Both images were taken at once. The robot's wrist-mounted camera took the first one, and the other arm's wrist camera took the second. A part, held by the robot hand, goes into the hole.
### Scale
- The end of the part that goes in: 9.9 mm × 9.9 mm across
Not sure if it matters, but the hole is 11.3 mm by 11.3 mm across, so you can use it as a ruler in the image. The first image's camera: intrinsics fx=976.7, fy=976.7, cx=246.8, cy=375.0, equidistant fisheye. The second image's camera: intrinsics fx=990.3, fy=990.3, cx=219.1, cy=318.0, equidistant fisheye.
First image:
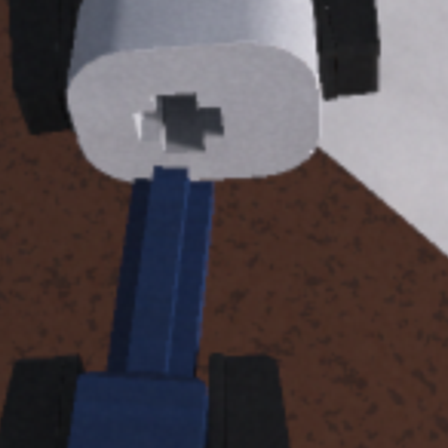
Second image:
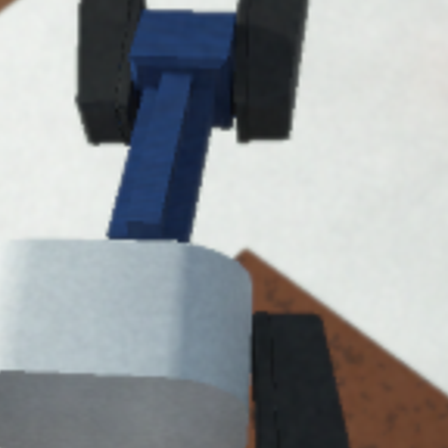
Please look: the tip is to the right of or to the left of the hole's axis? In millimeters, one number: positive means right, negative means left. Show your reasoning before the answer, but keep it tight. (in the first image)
Tip at (174, 188), hole at (179, 124)
Gap along the axis ≈ 9.2 mm
Pushed straight in, it lands at (176, 135)
Its miss has a component of 2.3 px left
Scale that way ≈ 7.66 px/mm
Offset = 2.3 / 7.66 = 0.3 mm
Final answer: -0.3

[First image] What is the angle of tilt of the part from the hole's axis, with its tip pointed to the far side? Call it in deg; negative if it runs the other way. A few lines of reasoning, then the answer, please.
If it were straight, the part would be seen about 51° from end-on
It's seen about 57° from end-on
Its tail end leans 57 - 51 = 6° to the far side, so its tip points to the near side
Final answer: -6

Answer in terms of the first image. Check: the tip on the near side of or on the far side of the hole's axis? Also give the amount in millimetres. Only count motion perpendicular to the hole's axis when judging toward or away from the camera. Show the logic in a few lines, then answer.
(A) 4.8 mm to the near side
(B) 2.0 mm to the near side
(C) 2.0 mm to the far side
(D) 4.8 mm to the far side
The first image: tip at (174, 188), hole at (179, 124)
The second image: tip at (146, 247), hole at (134, 303)
Let g be the gap along the axis, d the offset away from the first image's camera, and s the offset to the right in the first image
s ≈ -0.3 mm
In the first image it looks 8.1 mm out along the axis: 0.73 g + 0.68 d = 8.1
In the second image it looks 7.1 mm out along the axis: 0.87 g - 0.47 d - 0.14 s = 7.1
Solving: g = 9.2 mm, d = 2.0 mm
Final answer: C

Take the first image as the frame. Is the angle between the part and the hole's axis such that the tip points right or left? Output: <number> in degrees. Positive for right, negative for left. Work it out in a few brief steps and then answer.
Tip at (174, 188)
30 mm back along its center line: (147, 413)
If it were straight, that would be at (165, 402)
The difference has a component of 18.6 px left
At about 8.99 px/mm, that's 18.6 / 8.99 = 2.1 mm
Its tail end leans asin(2.1 / 30) = 4° that way, so its tip points right
Final answer: 4

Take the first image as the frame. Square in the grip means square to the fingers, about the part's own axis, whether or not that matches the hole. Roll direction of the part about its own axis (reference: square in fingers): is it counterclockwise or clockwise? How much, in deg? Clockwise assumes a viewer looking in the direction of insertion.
Counterclockwise, 1 degree
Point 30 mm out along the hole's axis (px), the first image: (171, 321)
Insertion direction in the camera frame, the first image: [-0.01, -0.88, 0.47]
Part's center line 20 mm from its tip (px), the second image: (172, 135)
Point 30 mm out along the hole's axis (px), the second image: (154, 110)
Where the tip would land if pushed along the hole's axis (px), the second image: (140, 311)

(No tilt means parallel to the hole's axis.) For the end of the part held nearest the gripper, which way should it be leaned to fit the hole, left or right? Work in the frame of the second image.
left

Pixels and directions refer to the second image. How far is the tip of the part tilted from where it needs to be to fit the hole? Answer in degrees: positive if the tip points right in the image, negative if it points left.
-6°

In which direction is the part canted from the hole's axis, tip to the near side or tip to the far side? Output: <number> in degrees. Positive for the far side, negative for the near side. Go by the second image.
-5

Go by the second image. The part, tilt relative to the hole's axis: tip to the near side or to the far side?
Near side
